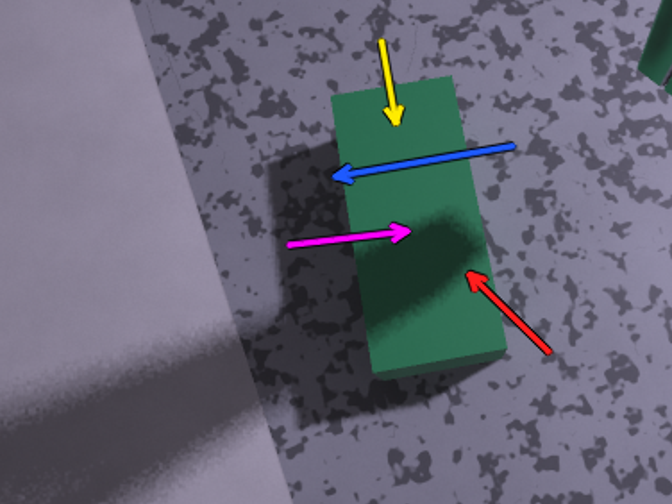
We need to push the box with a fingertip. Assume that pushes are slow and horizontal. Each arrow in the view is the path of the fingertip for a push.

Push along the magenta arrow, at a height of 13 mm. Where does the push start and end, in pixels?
From [289, 245] to [407, 231]

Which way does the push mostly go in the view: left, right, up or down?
right

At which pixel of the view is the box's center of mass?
[417, 229]

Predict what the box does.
It slides along with almost no turn.
